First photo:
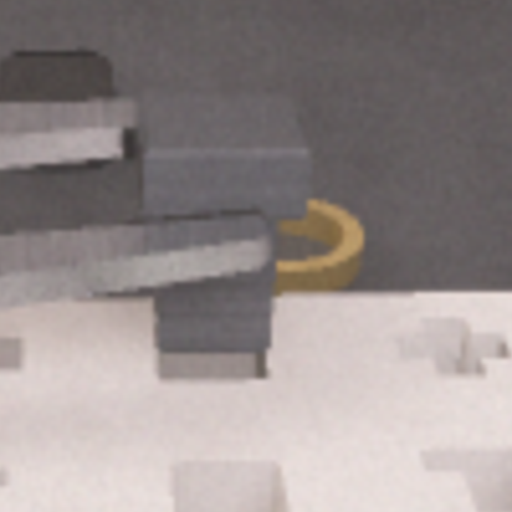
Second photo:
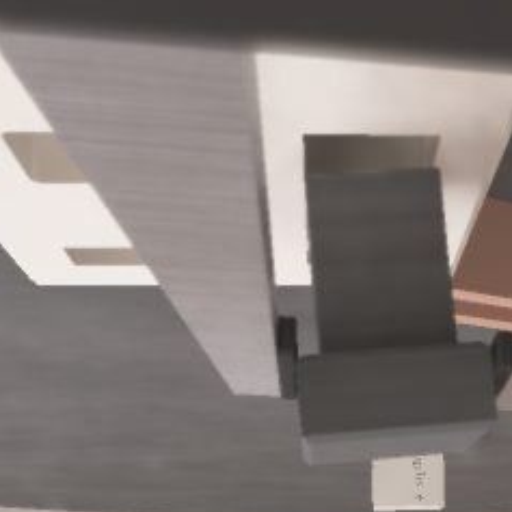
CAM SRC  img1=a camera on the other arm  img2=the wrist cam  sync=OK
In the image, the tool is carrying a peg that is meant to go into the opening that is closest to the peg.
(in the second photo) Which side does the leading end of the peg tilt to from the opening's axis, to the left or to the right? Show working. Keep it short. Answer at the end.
Leading end at (368,194)
30 mm back along its center line: (389,406)
If it were straight, that would be at (373,406)
The difference has a component of 16.5 px to the right
At about 7.25 px/mm, that's 16.5 / 7.25 = 2.3 mm
Its rear end leans asin(2.3 / 30) = 4° that way, so its leading end points to the left
=> Left

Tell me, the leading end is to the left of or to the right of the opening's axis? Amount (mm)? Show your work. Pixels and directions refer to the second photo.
Leading end at (368,194), opening at (368,163)
Gap along the axis ≈ 4.4 mm
Pushed straight in, it lands at (368,162)
Its miss has a component of 0.6 px to the left
Scale that way ≈ 7.16 px/mm
Offset = 0.6 / 7.16 = 0.1 mm
=> Left, 0.1 mm
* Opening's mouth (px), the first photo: (209,350)
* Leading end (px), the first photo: (209,328)
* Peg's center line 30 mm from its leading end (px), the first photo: (219,156)
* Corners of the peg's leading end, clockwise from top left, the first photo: (156,305), (255,305), (266,352), (161,352)
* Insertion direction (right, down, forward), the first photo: [0.02, 0.79, 0.61]
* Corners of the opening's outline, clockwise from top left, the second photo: (302,133), (440,135), (426,189), (304,188)
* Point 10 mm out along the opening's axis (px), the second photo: (370,233)
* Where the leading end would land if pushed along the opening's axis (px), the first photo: (209,350)

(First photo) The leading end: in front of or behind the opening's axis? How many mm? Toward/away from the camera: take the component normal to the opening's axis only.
In front, 0.1 mm
